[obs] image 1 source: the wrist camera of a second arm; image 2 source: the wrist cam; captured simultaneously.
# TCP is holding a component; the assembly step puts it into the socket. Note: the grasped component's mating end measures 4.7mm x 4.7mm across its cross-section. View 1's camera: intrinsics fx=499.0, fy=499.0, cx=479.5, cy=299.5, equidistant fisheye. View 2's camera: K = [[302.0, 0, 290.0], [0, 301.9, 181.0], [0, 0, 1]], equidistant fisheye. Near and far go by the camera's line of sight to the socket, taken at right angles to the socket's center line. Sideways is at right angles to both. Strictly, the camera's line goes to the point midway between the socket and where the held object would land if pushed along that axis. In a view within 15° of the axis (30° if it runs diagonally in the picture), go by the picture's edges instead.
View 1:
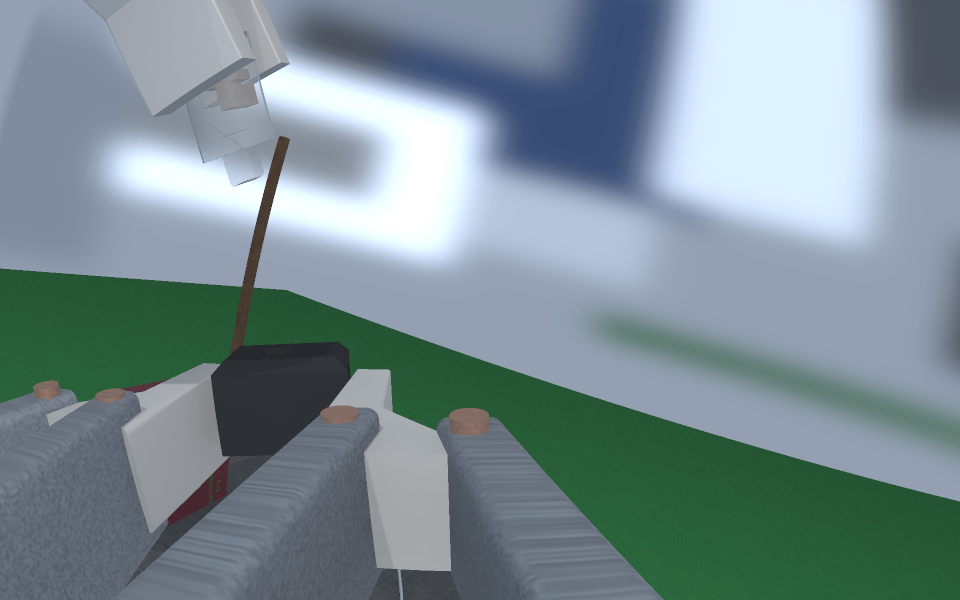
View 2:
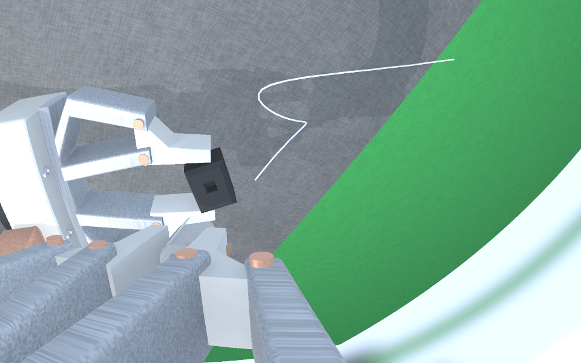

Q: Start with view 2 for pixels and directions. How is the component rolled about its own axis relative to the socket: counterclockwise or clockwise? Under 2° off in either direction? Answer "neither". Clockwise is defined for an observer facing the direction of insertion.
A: Clockwise
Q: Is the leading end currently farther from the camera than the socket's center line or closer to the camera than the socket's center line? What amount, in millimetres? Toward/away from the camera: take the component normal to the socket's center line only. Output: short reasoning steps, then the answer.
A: View 2: leading end at [204, 225], socket at [210, 187]
View 1: leading end at [248, 180], socket at [275, 350]
Let g be the gap along the axis, d the offset away from view 2's camera, and s the offset to the right in view 2
s ≈ -4.0 mm
In view 2 it looks 13.0 mm out along the axis: 0.51 g + 0.86 d + 0.03 s = 13.0
In view 1 it looks 28.4 mm out along the axis: 0.98 g - 0.08 d + 0.17 s = 28.4
Solving: g = 29.5 mm, d = -2.2 mm
Answer: 2.2 mm closer
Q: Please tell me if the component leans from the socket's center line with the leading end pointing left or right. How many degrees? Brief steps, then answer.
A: Leading end at [204, 225]
10 mm back along its center line: [195, 239]
If it were straight, that would be at [206, 244]
The difference has a component of 10.0 px left
At about 3.08 px/mm, that's 10.0 / 3.08 = 3.2 mm
Its tail end leans asin(3.2 / 10) = 19° that way, so its leading end points right
Answer: 19° right
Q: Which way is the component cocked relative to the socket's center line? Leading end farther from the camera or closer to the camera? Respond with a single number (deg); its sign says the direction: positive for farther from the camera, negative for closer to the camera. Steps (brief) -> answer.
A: Leading end at [204, 225]
10 mm back along its center line: [195, 239]
If it were straight, that would be at [206, 244]
The difference has a component of 4.4 px closer to the camera
At about 2.36 px/mm, that's 4.4 / 2.36 = 1.9 mm
Its tail end leans asin(1.9 / 10) = 11° that way, so its leading end points farther from the camera
Answer: 11
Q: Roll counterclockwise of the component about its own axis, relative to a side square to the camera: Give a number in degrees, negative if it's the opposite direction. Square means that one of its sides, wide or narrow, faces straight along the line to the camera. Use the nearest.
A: 36
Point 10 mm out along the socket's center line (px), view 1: [272, 294]
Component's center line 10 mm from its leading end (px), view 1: [231, 124]
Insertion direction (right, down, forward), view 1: [0.01, 0.99, 0.10]
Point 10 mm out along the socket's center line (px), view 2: [212, 199]
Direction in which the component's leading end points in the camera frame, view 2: [0.04, -0.32, 0.95]
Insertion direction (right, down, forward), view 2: [-0.28, -0.49, 0.82]
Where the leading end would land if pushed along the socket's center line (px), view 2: [201, 183]
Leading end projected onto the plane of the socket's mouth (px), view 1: [255, 355]
